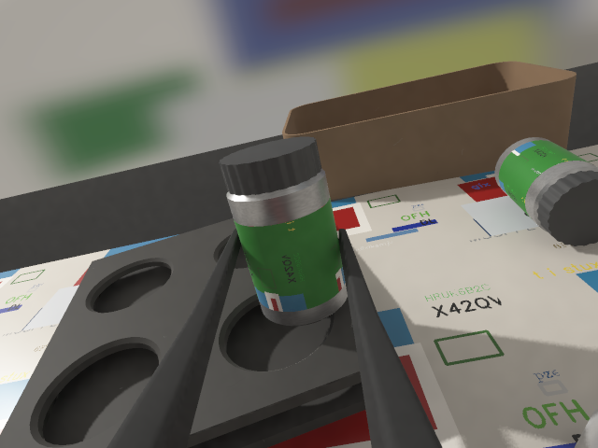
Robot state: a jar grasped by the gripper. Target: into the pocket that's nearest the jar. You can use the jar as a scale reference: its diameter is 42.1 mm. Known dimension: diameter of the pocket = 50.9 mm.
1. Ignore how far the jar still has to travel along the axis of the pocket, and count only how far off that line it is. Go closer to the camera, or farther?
Closer.
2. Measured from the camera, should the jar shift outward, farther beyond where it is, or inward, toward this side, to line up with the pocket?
Inward
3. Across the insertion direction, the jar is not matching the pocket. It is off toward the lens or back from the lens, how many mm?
Back from the lens, 5.5 mm.
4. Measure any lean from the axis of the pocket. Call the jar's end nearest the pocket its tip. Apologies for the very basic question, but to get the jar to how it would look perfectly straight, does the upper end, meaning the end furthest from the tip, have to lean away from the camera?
No
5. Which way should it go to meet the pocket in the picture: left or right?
Left
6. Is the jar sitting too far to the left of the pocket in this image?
No
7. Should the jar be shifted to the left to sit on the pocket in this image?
Yes
